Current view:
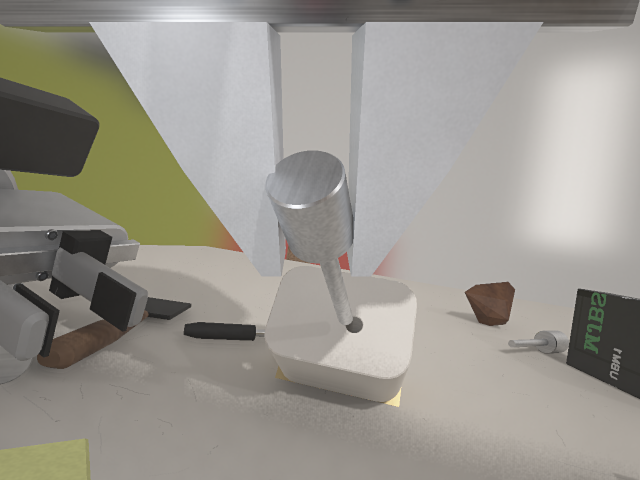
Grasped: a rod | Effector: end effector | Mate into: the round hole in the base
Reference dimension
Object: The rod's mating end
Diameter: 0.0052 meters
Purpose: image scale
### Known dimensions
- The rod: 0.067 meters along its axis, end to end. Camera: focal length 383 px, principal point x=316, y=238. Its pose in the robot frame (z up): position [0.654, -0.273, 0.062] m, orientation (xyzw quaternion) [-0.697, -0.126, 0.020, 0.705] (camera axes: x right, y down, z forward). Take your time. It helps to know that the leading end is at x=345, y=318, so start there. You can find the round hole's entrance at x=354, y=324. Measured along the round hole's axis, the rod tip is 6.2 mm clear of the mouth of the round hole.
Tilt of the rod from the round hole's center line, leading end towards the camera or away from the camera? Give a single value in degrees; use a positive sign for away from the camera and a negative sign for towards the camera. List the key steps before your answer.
If it were straight, the rod would be seen about 23° from end-on
It's seen about 27° from end-on
Its rear end leans 27 - 23 = 4° away from the camera, so its leading end points towards the camera
Answer: -4

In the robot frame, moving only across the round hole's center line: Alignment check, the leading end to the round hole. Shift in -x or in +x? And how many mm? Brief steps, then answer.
Move right ≈ 2.9 mm, along [0.97, 0.12, 0.19]
Move away from the camera ≈ 0.1 mm, along [-0.23, 0.54, 0.81]
x: 2.9 × 0.97 + 0.1 × -0.23 = 2.8 mm
Answer: 2.8 mm +x

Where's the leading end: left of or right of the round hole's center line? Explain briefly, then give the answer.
Leading end at x=345, y=318, round hole at x=354, y=324
Gap along the axis ≈ 6.2 mm
Pushed straight in, it lands at x=345, y=324
Its miss has a component of 8.2 px left
Scale that way ≈ 2.79 px/mm
Offset = 8.2 / 2.79 = 2.9 mm
Answer: left

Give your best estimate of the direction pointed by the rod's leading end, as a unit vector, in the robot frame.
[0.11, 0.81, -0.57]

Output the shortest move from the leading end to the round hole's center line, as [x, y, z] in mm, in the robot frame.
[2.8, 0.4, 0.6]

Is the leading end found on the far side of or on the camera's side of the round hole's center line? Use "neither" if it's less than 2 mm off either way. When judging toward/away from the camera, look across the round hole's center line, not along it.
neither

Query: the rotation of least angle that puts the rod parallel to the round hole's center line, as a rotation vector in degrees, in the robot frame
[2, 4, 5]

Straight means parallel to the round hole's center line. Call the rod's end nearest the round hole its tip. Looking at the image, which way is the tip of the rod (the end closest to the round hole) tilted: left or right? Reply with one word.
right

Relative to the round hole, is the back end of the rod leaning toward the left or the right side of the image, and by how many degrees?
Toward the left side, 6 degrees
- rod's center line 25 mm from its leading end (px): x=334, y=280
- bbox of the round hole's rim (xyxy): [345, 316, 362, 332]
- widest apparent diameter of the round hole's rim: 17 px
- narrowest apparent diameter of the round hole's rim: 16 px
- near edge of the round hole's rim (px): x=354, y=332
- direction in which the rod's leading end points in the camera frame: [0.19, 0.60, 0.78]
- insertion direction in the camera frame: [0.09, 0.57, 0.82]
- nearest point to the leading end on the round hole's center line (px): x=354, y=317
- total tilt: 7°
